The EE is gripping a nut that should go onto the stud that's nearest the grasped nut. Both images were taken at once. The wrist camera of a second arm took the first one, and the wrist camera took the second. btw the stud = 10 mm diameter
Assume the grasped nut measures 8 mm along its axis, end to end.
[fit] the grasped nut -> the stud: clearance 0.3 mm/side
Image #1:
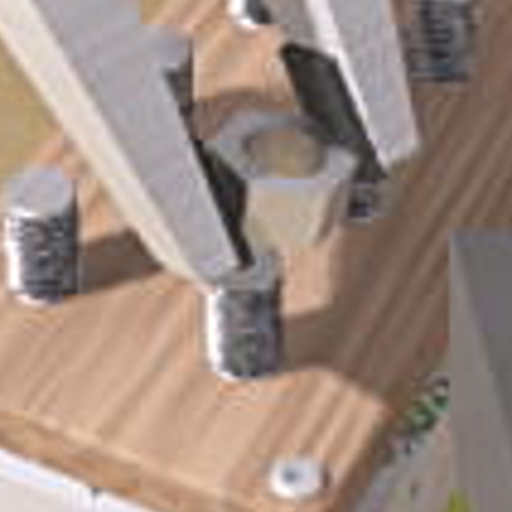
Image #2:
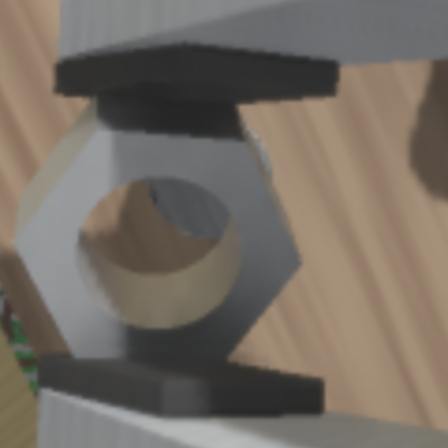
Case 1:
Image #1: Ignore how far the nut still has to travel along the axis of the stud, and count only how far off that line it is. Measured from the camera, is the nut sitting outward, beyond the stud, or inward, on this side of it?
Inward
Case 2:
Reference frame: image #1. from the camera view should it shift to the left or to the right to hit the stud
to the left
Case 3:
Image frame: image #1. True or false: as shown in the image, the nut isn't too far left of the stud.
True
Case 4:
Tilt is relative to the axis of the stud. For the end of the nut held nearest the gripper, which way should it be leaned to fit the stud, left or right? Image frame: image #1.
left
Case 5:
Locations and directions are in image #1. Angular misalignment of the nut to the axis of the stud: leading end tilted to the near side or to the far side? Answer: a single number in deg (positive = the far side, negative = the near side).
-8
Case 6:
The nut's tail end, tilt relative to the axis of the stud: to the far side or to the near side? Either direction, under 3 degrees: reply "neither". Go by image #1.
Far side
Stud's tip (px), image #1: (245, 265)
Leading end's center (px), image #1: (270, 208)
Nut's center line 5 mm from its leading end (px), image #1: (278, 175)
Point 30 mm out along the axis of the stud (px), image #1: (249, 86)
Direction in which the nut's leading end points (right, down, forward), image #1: [-0.20, 0.84, 0.50]
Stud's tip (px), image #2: (211, 179)
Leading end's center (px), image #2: (155, 204)
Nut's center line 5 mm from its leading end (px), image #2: (157, 232)
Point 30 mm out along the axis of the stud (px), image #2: (247, 250)
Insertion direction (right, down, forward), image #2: [-0.08, -0.12, 0.99]
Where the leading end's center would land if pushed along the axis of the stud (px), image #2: (148, 177)
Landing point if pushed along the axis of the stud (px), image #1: (268, 287)
